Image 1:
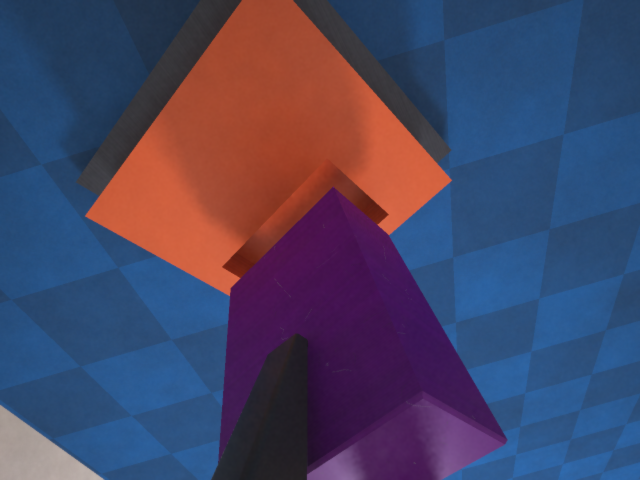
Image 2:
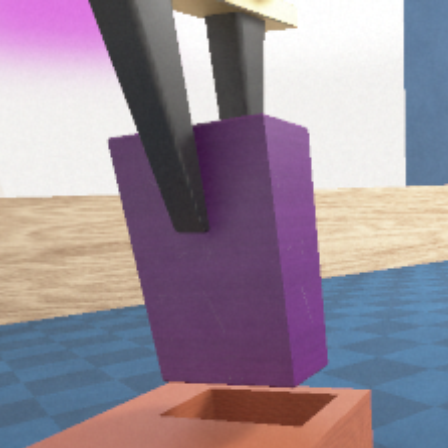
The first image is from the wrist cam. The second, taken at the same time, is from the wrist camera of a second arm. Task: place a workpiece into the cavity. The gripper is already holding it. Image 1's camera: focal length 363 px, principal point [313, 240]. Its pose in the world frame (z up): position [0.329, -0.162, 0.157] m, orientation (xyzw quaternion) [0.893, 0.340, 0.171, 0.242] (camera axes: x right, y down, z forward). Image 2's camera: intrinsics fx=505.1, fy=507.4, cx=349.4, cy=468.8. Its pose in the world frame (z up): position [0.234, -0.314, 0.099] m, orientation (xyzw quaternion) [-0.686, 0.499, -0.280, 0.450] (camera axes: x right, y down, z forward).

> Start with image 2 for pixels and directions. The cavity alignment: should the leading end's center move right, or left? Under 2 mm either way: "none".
none

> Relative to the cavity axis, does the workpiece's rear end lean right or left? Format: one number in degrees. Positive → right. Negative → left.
0

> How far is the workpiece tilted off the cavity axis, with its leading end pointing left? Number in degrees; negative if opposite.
0

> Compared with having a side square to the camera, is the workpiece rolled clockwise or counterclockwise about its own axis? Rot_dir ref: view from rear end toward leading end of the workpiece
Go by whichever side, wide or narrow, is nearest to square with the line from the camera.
Clockwise
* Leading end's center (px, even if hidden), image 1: [308, 260]
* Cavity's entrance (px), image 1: [304, 241]
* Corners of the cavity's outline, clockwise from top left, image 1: [327, 158], [389, 214], [287, 305], [221, 267]
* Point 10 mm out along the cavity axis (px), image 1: [307, 255]
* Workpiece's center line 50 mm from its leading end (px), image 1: [333, 376]
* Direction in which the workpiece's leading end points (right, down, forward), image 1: [-0.14, -0.55, 0.82]
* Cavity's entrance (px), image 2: [250, 404]
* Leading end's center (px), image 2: [247, 374]
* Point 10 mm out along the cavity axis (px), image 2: [246, 379]
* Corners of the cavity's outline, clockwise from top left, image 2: [157, 415], [210, 387], [339, 394], [301, 426]
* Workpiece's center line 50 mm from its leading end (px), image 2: [223, 226]
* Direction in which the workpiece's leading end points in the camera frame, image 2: [0.07, 0.90, 0.44]
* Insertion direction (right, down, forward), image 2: [0.07, 0.90, 0.44]
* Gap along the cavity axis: 12.0 mm
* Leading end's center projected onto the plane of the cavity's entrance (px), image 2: [252, 404]
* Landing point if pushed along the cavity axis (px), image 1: [304, 242]
